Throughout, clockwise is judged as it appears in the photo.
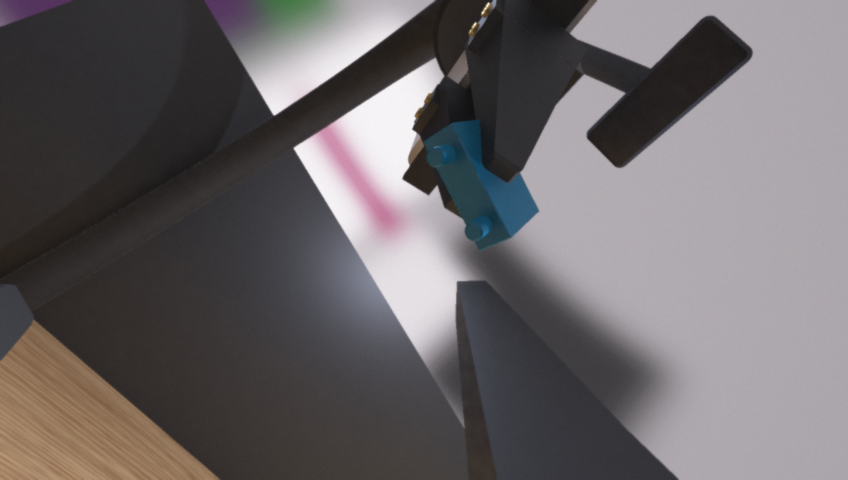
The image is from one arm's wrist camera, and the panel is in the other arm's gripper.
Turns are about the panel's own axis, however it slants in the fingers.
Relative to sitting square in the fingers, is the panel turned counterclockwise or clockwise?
Clockwise

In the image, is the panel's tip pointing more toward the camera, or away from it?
Toward
